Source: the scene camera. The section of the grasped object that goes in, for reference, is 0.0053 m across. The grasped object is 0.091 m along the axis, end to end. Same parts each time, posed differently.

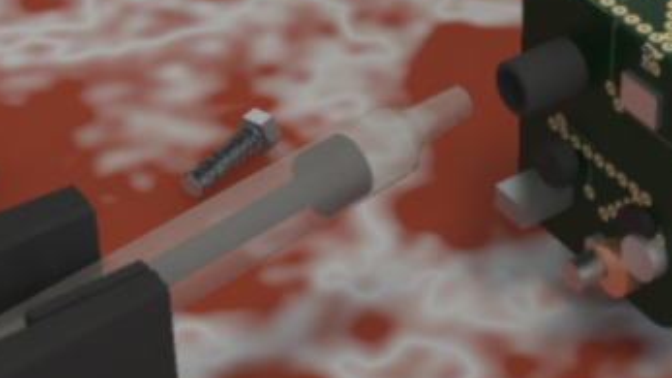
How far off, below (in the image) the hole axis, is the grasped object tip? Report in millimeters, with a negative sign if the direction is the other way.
-1
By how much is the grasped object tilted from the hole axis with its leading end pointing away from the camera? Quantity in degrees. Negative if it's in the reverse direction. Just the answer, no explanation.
3.1
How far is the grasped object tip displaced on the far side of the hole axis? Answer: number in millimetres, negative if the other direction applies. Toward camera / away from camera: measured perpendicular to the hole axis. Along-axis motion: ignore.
-1
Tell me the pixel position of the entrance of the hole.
x=511, y=90
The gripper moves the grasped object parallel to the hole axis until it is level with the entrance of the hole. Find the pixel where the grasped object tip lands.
x=512, y=78
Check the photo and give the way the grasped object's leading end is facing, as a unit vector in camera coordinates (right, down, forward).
[0.69, -0.40, 0.60]

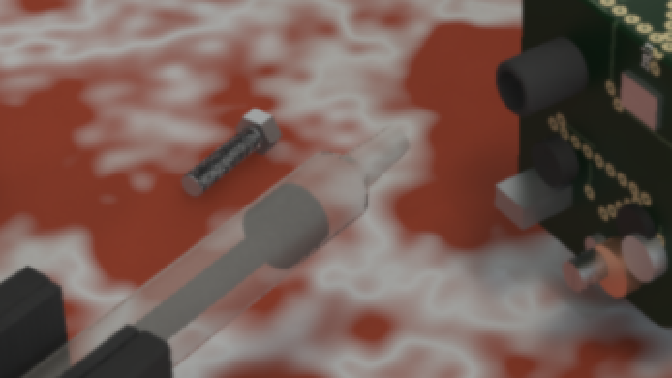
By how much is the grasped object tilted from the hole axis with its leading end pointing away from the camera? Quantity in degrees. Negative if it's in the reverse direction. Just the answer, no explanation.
13.1
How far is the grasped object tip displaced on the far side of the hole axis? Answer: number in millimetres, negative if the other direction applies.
1
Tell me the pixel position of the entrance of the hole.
x=511, y=90
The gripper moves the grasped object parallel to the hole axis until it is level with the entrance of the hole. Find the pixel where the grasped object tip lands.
x=506, y=90
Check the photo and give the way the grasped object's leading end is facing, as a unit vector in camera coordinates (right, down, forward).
[0.53, -0.44, 0.72]

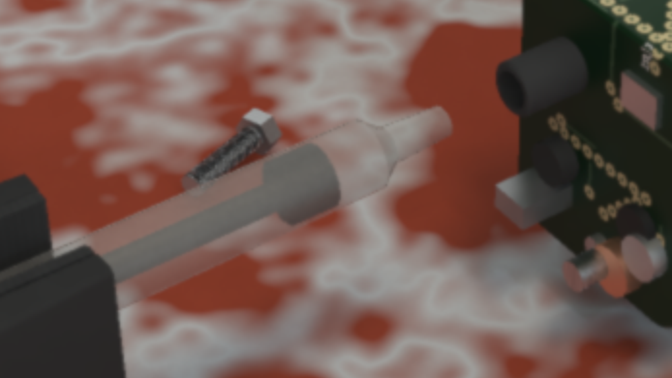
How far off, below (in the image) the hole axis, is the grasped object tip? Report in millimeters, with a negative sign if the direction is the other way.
0
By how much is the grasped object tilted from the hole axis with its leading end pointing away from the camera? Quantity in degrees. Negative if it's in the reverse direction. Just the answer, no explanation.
0.0
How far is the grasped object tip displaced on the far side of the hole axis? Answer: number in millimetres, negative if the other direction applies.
0
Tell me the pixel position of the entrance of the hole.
x=511, y=90
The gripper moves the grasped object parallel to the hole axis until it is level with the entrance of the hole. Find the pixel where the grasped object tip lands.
x=511, y=90
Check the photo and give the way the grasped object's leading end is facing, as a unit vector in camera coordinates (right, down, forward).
[0.76, -0.33, 0.56]

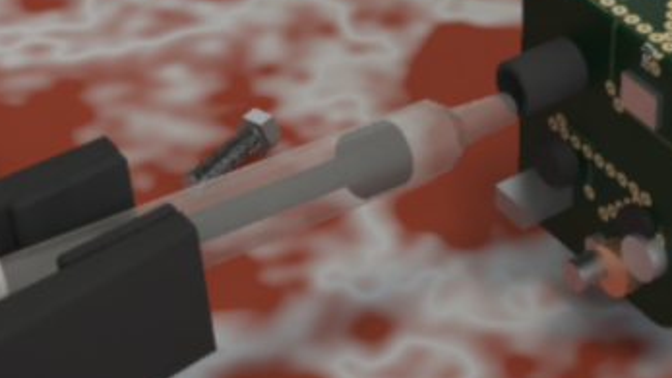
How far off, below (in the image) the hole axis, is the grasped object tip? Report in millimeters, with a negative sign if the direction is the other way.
2
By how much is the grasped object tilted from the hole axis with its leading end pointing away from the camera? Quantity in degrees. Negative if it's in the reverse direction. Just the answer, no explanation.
4.3
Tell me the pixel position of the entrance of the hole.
x=511, y=90
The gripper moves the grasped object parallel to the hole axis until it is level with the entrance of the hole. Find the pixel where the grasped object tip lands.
x=516, y=103
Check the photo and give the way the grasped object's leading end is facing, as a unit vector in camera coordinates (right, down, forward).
[0.74, -0.27, 0.62]

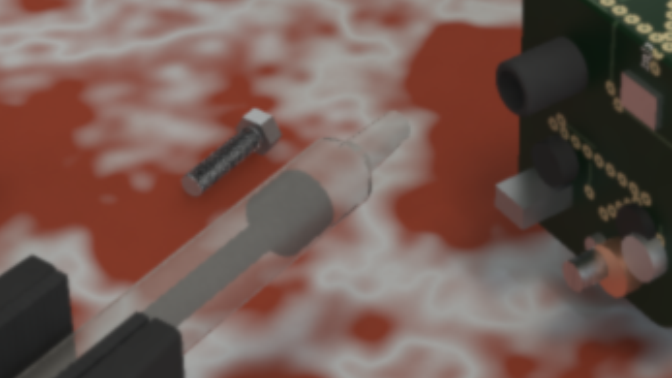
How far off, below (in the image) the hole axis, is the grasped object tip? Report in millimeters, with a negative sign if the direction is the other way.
-2
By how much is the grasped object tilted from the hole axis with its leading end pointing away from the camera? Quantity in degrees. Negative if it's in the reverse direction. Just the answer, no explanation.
14.6
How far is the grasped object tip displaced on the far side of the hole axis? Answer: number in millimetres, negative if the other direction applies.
-2
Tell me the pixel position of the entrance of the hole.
x=511, y=90
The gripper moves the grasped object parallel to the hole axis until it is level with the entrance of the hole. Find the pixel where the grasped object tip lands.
x=512, y=74
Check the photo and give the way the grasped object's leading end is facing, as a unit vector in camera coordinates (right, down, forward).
[0.51, -0.45, 0.74]
